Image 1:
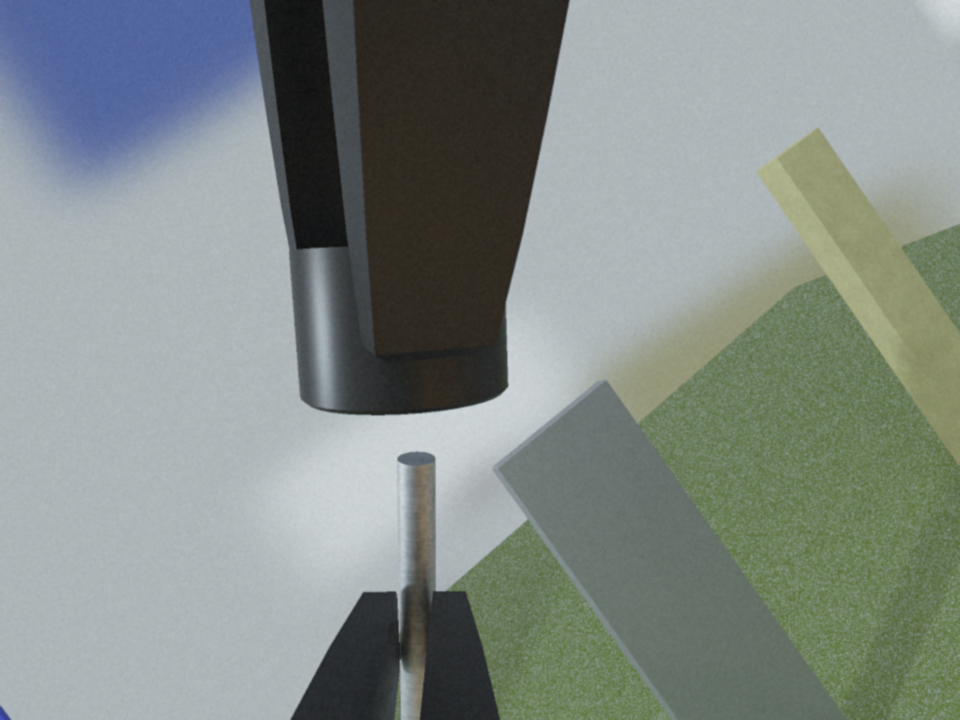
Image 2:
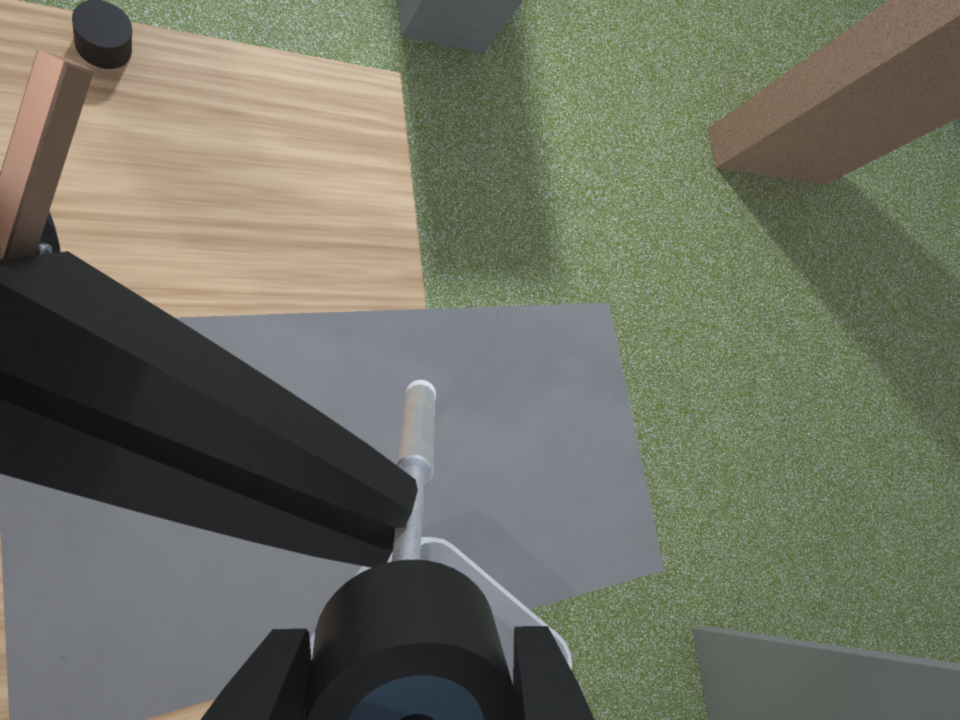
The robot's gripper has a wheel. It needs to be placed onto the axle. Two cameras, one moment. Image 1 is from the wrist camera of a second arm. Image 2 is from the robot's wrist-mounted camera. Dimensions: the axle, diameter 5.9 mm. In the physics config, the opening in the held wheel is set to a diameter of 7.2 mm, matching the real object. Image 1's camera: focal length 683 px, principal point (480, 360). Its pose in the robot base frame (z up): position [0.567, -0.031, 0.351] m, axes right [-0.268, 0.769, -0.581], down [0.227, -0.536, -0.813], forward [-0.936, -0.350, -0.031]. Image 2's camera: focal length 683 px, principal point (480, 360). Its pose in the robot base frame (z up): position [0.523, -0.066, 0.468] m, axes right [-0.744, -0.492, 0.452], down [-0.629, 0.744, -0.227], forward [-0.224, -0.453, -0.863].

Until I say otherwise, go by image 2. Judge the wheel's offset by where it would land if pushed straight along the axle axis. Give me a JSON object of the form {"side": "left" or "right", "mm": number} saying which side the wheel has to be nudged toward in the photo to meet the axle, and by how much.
{"side": "left", "mm": 1.1}
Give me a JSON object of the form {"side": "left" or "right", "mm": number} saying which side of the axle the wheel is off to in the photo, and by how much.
{"side": "right", "mm": 1.1}
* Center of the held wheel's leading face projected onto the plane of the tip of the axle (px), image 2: (408, 599)
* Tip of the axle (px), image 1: (416, 458)
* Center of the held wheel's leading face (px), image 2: (405, 635)
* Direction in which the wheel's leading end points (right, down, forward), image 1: [0.04, 0.99, 0.15]
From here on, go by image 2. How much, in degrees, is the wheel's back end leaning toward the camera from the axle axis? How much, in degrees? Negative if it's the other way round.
+1
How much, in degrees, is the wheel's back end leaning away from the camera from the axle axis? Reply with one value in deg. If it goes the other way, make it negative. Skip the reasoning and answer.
-1
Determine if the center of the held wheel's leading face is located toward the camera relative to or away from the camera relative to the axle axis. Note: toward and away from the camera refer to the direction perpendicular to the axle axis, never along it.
Toward
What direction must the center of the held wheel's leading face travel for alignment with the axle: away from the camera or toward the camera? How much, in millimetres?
Away, 1.1 mm
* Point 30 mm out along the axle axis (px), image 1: (414, 259)
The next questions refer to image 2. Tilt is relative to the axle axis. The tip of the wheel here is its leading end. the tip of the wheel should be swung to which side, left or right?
right
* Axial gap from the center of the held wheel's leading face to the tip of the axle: 10.0 mm
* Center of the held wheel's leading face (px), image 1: (406, 393)
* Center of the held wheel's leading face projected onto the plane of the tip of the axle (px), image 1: (407, 456)
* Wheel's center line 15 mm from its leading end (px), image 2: (411, 700)
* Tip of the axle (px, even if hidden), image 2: (401, 604)
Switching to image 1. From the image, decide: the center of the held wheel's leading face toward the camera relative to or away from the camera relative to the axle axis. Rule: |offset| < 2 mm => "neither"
neither
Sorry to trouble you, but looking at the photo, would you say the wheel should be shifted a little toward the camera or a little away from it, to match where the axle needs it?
toward
